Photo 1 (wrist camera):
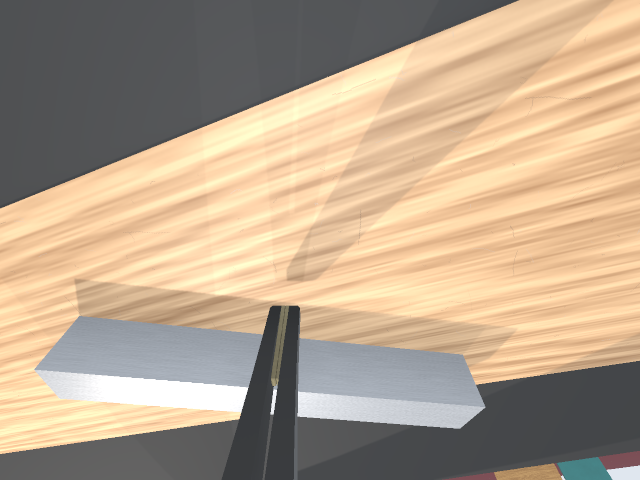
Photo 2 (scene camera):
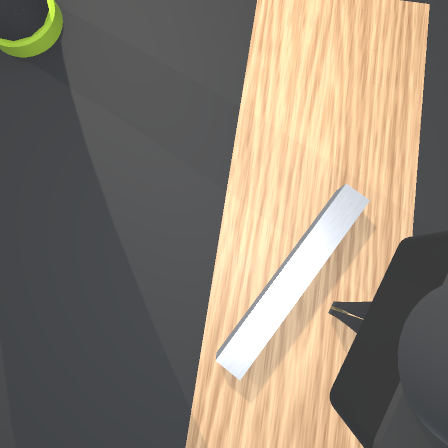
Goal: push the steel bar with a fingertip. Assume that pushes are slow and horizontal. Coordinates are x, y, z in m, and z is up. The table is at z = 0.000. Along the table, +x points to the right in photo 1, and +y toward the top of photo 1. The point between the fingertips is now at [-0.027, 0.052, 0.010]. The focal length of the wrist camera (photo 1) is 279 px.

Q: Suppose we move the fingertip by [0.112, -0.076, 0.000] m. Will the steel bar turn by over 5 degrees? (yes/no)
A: yes

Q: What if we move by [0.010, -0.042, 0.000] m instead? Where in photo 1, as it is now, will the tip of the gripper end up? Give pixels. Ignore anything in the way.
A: [308, 357]

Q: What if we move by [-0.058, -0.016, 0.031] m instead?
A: [141, 393]

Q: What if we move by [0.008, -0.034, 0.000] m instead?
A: [306, 349]
